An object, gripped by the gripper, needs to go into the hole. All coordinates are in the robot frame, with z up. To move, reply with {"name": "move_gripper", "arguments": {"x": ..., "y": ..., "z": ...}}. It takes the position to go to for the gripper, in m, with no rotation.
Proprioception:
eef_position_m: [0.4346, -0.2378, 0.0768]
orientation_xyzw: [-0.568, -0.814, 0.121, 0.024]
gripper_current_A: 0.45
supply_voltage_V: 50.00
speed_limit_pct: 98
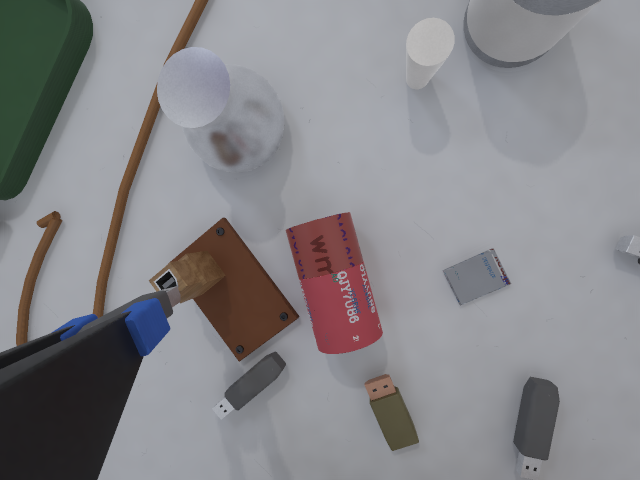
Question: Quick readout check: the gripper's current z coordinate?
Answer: 0.0768 m
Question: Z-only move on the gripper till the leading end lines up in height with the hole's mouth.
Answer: {"name": "move_gripper", "arguments": {"x": 0.4346, "y": -0.2378, "z": 0.0725}}
